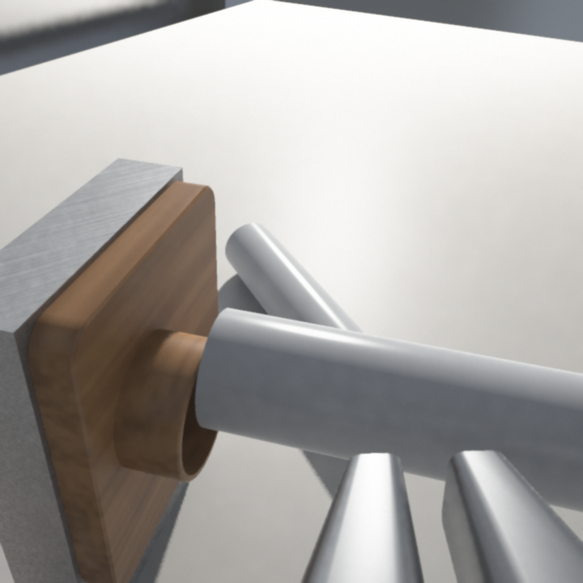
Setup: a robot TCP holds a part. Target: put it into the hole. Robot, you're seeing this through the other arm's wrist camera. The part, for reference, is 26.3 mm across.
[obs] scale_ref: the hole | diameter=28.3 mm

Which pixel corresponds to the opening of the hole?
(206, 410)
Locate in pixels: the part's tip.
(217, 367)
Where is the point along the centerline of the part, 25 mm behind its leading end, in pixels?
(329, 390)
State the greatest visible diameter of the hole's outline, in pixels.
132
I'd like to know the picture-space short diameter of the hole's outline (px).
35
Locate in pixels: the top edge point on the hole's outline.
(221, 347)
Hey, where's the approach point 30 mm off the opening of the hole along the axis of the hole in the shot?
(340, 439)
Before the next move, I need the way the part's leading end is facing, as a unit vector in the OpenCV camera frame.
[-0.97, -0.17, 0.18]
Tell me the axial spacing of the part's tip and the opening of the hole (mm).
1
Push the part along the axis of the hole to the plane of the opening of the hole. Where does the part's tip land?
(213, 366)
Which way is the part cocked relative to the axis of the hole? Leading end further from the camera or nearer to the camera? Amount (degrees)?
0 degrees
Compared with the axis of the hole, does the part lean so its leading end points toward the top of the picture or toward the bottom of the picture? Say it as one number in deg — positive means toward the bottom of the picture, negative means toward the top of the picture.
0
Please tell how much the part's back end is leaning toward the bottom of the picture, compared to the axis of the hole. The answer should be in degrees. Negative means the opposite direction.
0
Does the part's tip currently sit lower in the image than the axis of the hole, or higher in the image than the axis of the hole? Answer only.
Higher
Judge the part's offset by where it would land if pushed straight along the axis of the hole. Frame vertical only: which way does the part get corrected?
Toward the bottom
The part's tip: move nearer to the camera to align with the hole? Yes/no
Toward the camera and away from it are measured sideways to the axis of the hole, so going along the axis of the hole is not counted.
No
